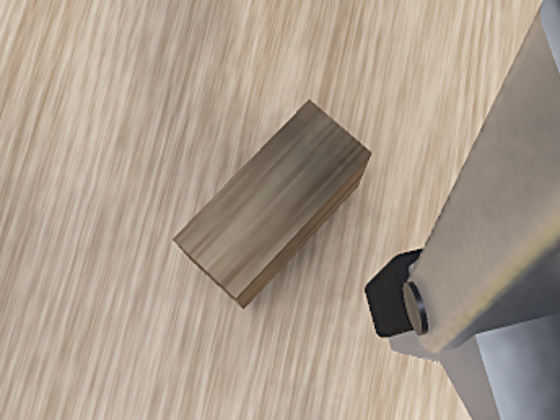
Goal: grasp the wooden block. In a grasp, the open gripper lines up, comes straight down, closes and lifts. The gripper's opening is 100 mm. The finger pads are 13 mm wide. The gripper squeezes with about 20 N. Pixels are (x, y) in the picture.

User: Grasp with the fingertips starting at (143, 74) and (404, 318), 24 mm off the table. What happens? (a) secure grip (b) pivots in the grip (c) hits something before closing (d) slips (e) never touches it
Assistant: a
